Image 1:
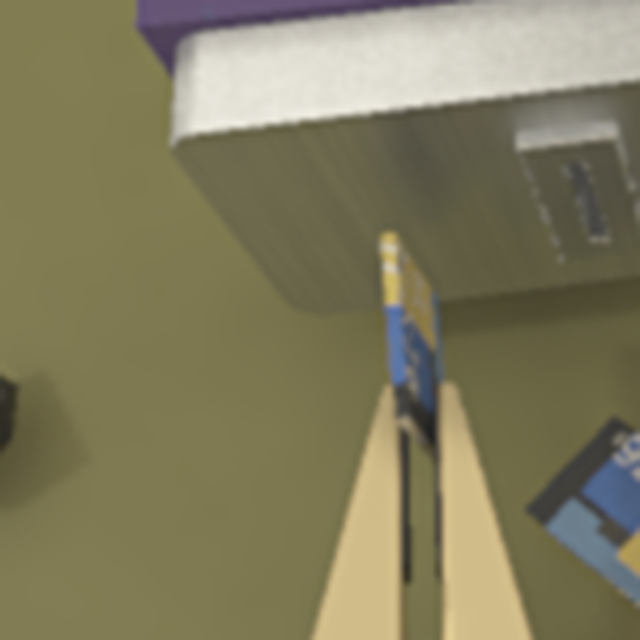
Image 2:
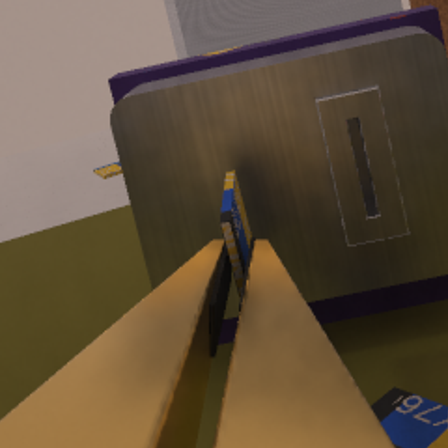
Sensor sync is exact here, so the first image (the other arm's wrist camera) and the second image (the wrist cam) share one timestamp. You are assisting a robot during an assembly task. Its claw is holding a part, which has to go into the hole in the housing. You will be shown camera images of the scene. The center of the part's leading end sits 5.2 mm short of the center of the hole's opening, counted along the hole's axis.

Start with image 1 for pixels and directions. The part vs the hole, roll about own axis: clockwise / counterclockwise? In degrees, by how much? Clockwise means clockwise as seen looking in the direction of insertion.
1° counterclockwise
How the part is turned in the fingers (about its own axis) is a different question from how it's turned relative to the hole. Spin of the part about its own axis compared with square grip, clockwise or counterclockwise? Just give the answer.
counterclockwise
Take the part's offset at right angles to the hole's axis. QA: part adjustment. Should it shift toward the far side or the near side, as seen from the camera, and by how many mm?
Near side, 10.4 mm
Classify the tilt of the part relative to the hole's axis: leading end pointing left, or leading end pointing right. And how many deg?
3° left
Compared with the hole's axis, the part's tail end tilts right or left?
right
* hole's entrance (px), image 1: (587, 203)
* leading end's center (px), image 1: (410, 266)
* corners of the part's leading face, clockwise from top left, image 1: (381, 234), (394, 232), (436, 296), (424, 298)
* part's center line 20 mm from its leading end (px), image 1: (419, 375)
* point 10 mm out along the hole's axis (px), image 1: (591, 255)
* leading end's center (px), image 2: (242, 218)
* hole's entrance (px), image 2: (363, 168)
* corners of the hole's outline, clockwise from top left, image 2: (346, 120), (358, 117), (379, 215), (367, 217)
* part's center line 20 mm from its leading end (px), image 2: (241, 253)
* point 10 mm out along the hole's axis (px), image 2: (366, 180)
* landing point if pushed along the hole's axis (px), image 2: (244, 211)
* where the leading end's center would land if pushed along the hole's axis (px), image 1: (409, 239)
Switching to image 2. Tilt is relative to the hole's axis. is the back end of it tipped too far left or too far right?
right
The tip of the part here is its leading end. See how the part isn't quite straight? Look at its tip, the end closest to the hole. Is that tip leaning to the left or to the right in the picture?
Left
